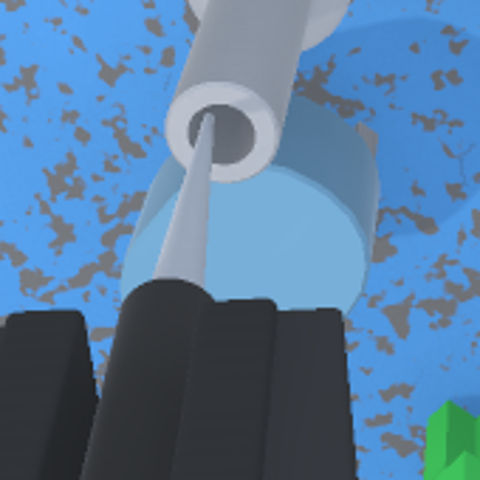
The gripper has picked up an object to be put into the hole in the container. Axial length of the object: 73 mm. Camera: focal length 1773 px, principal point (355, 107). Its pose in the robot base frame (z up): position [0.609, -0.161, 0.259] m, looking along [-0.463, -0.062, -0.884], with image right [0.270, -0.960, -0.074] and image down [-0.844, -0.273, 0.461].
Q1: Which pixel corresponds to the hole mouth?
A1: (221, 134)
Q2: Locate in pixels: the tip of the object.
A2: (209, 117)
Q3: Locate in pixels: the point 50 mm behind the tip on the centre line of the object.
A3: (153, 415)
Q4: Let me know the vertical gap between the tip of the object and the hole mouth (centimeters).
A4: 0.02 cm
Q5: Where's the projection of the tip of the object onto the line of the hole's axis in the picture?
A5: (221, 135)
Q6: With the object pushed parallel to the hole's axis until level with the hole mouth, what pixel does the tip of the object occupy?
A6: (209, 116)
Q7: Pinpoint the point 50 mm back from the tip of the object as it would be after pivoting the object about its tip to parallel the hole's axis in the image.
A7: (114, 417)
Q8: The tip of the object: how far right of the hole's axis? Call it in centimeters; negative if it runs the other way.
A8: -0.17
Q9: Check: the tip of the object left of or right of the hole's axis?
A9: Left
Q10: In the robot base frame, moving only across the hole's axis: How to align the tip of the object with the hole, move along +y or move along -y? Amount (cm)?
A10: -y, 0.17 cm
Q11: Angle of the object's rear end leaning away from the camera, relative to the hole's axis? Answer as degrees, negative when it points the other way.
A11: -1
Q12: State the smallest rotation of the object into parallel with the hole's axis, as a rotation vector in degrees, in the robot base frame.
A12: [-3, -1, 0]
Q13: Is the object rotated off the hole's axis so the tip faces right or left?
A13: Left
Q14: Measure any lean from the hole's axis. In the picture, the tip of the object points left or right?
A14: left
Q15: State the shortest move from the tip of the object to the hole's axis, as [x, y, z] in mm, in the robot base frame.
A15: [-1.7, -1.7, 0.0]
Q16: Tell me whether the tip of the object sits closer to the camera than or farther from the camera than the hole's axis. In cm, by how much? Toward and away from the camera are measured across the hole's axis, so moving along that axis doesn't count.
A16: Closer, 0.17 cm
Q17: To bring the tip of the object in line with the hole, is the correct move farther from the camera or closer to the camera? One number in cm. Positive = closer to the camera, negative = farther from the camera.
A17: -0.17
